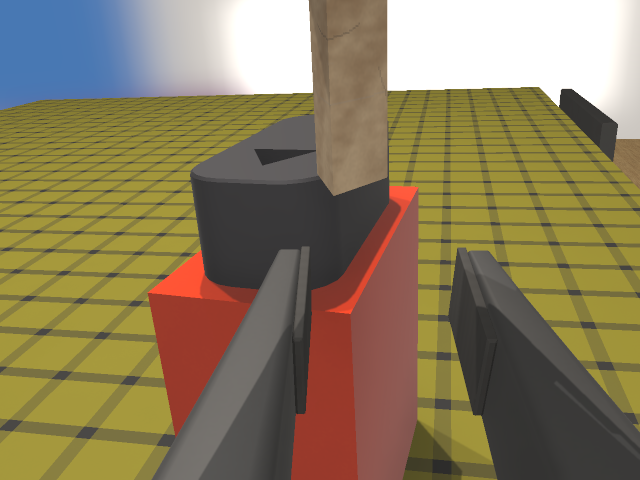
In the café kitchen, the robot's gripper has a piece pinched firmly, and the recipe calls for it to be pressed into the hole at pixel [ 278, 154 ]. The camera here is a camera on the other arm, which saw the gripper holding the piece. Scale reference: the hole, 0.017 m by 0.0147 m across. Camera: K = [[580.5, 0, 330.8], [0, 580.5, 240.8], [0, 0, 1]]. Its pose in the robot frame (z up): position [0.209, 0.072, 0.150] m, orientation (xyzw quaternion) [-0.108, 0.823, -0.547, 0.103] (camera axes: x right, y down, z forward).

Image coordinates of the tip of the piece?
(346, 181)
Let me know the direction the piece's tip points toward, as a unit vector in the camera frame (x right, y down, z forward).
[0.04, 0.91, 0.40]
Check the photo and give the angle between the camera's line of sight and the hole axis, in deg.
77
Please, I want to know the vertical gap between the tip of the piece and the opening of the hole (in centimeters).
0.13
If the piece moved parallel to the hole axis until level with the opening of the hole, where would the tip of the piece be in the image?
(346, 188)
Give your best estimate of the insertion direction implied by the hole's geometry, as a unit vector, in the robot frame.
[0.00, 0.00, -1.00]
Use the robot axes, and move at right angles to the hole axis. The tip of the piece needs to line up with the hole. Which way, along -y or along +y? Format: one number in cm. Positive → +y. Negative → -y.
-2.38
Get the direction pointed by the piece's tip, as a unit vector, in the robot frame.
[0.02, -0.02, -1.00]
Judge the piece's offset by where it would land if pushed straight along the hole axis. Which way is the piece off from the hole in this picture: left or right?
right
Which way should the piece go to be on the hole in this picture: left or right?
left
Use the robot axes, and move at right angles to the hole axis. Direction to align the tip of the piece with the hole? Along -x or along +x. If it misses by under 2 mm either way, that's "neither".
+x
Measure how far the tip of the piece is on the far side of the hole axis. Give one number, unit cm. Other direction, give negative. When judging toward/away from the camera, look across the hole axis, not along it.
-3.02
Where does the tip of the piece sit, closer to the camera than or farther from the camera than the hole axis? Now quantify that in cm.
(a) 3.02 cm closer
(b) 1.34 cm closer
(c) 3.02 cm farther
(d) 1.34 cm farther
a
